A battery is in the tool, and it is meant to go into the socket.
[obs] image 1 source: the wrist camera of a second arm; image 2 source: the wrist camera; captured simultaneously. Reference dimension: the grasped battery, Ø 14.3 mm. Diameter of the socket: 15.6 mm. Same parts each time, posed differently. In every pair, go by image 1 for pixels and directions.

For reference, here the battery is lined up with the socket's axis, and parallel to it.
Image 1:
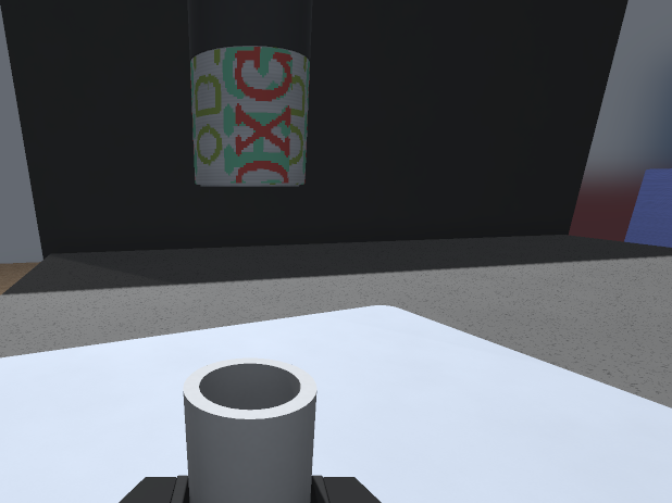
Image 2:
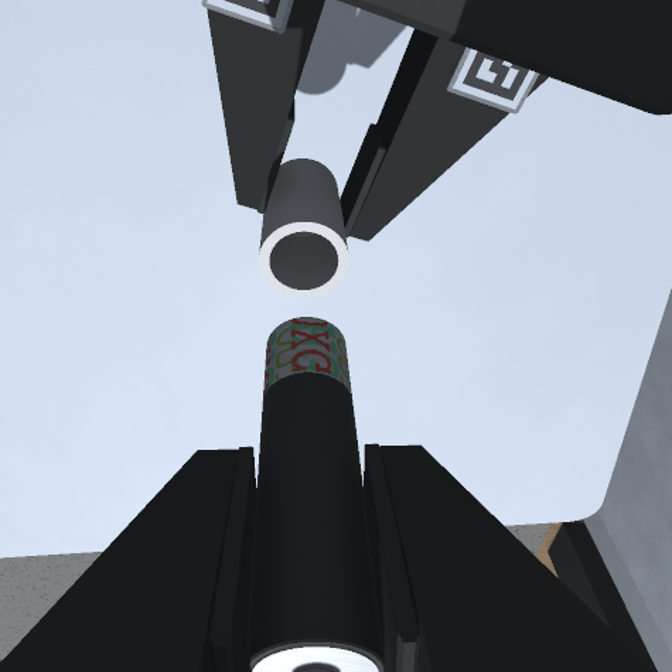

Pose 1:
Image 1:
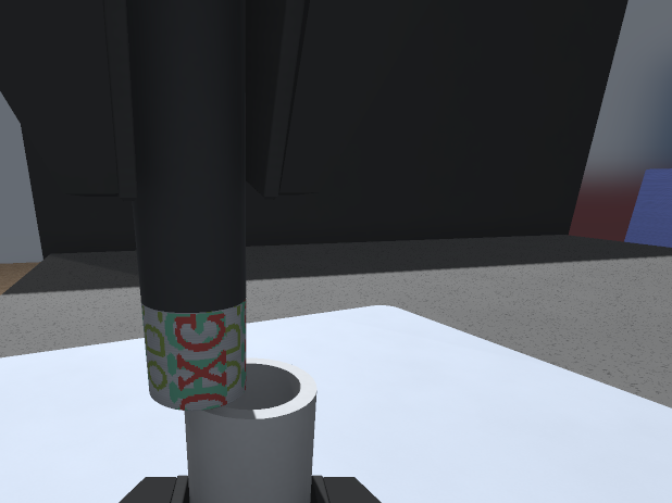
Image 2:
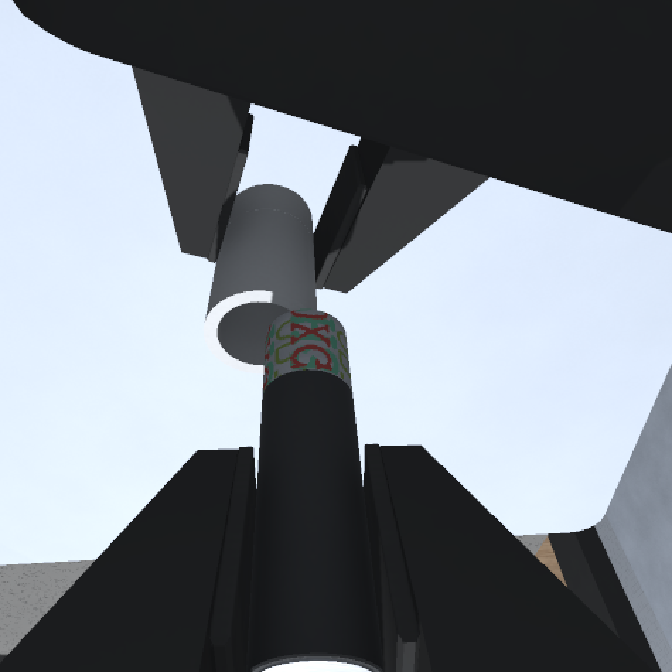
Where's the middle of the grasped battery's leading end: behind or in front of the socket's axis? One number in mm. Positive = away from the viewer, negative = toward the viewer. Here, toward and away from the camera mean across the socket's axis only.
-1.6

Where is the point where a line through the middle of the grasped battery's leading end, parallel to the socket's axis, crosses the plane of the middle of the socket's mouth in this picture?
(198, 390)

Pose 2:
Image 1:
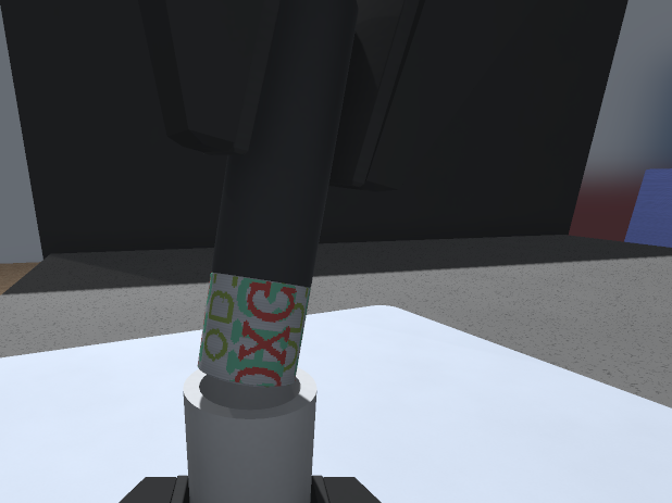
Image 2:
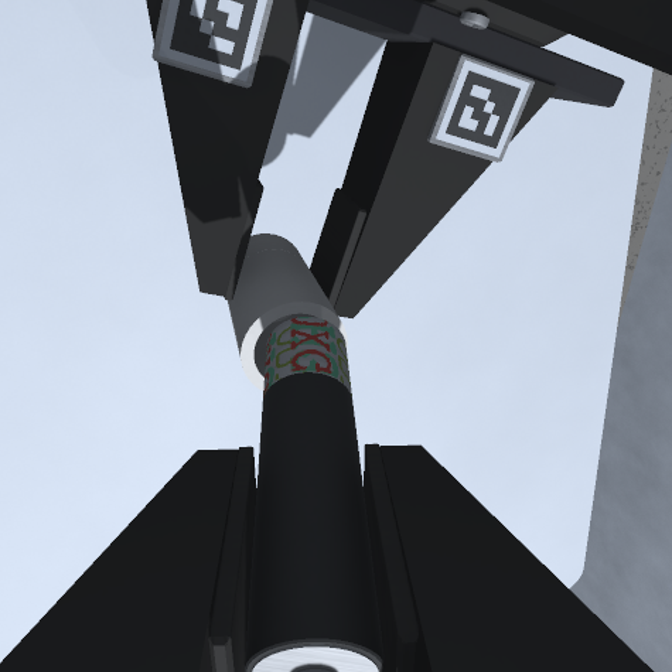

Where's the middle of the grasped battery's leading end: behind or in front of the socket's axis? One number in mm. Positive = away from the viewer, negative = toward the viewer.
-2.8

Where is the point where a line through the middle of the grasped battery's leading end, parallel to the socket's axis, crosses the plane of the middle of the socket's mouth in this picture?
(245, 392)

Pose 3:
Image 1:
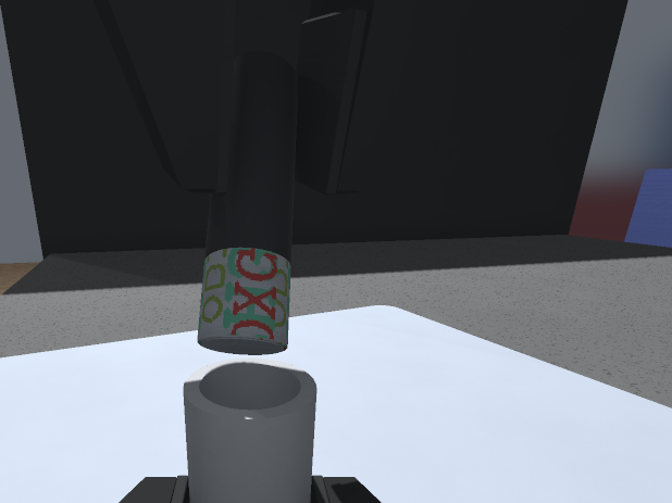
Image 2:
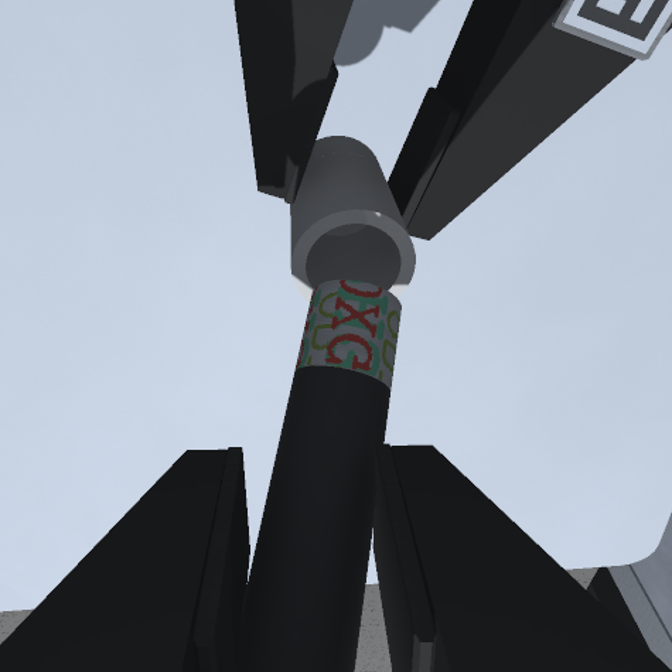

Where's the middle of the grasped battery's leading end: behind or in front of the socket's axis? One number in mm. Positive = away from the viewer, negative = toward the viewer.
3.1

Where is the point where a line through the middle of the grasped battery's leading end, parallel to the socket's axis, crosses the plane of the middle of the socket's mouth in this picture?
(242, 375)

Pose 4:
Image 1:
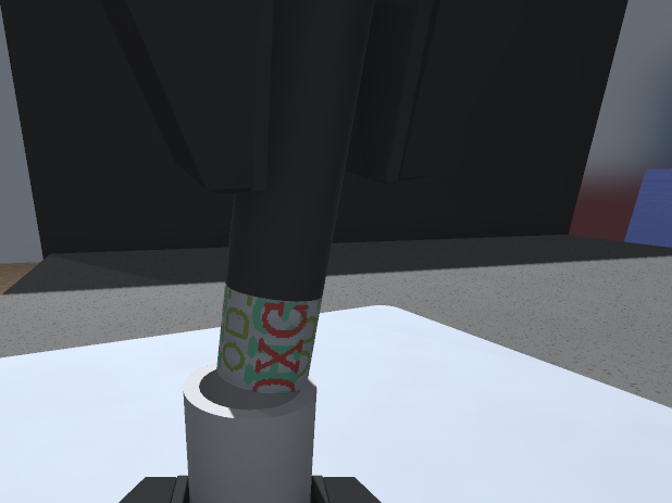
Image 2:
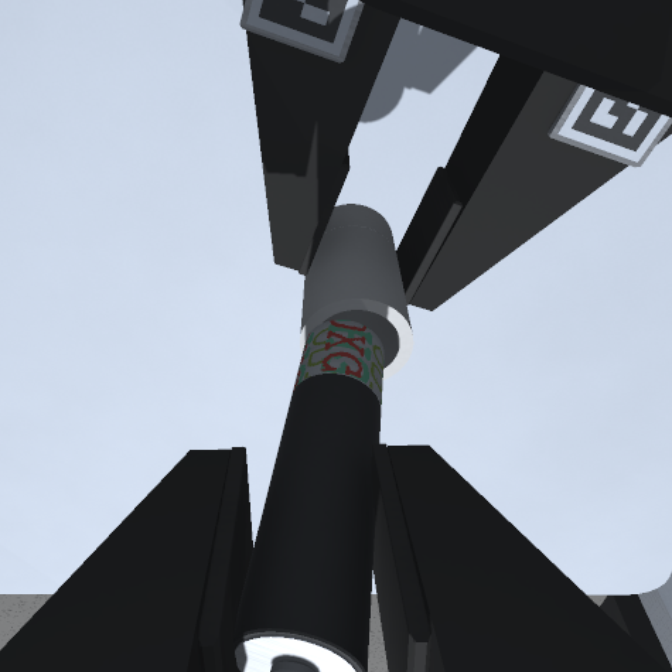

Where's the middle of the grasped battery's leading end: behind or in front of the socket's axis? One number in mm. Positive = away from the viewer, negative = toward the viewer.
1.4

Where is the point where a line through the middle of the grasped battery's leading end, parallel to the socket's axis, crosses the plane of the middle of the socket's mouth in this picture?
(261, 380)
